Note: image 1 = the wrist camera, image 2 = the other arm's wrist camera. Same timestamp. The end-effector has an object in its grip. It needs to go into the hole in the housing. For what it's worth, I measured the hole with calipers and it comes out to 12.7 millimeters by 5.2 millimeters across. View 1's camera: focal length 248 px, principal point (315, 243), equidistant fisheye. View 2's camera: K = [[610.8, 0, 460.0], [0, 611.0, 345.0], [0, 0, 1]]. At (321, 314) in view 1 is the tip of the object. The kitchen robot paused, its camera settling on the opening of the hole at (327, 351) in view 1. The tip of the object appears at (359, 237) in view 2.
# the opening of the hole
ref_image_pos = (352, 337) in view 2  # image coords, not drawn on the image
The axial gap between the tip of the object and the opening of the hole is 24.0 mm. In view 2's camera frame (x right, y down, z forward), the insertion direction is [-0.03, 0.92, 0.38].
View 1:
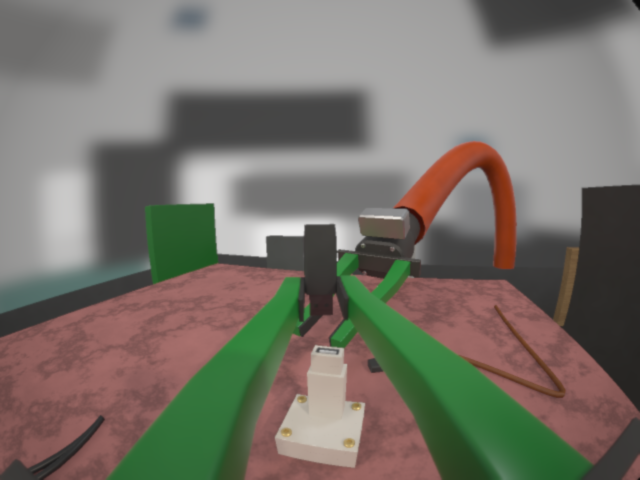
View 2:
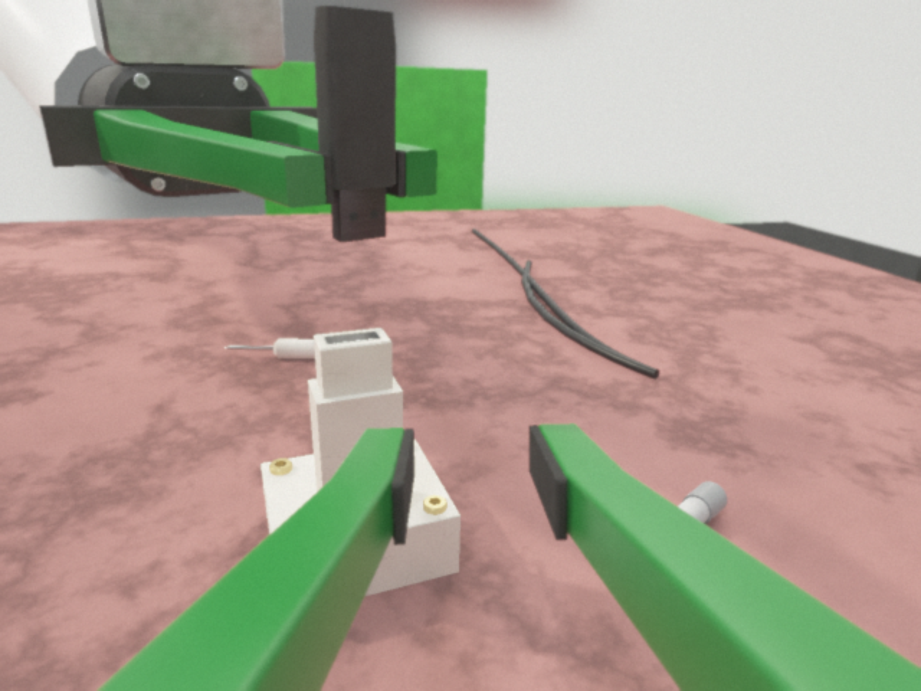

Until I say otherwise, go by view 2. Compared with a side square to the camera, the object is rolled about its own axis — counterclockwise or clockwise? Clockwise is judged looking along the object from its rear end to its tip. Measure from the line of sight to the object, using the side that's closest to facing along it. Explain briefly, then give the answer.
Across its tip, its midline runs from (336, 240) to (382, 235)
Square to the camera, that would run from (333, 237) to (385, 238)
So it's rolled about 28° counterclockwise
=> Counterclockwise
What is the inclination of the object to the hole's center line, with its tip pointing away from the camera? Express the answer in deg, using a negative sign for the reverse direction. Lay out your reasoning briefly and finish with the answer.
If it were straight, the object would be seen about 77° from end-on
It's seen about 75° from end-on
Its rear end leans 77 - 75 = 2° towards the camera, so its tip points away from the camera
=> +2
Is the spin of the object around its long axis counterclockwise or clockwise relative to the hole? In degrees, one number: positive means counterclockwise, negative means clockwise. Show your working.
Across its tip, its midline runs from (336, 240) to (382, 235)
Matched to the hole, that would run from (333, 239) to (384, 236)
So it's rolled about 16° counterclockwise
=> +16
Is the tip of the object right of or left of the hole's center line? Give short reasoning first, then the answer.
Tip at (359, 237), hole at (352, 337)
Gap along the axis ≈ 24.0 mm
Pushed straight in, it lands at (363, 334)
Its miss has a component of 11.1 px right
Scale that way ≈ 4.12 px/mm
Offset = 11.1 / 4.12 = 2.7 mm
=> Right
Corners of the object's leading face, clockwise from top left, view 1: (309, 312), (332, 312), (332, 315), (309, 316)
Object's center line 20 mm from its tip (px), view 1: (320, 277)
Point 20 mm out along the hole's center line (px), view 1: (327, 320)
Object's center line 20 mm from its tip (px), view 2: (357, 148)
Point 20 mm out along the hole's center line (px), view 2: (348, 257)
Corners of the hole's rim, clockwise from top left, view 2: (324, 336), (375, 331), (380, 338), (328, 344)
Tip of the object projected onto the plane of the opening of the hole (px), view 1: (321, 351)
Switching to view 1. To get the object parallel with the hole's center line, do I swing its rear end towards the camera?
Yes
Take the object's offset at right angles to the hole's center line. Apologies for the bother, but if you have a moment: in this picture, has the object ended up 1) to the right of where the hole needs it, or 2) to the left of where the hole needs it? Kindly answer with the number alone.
2
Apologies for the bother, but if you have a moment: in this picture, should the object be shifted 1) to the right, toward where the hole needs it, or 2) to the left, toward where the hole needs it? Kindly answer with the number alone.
1
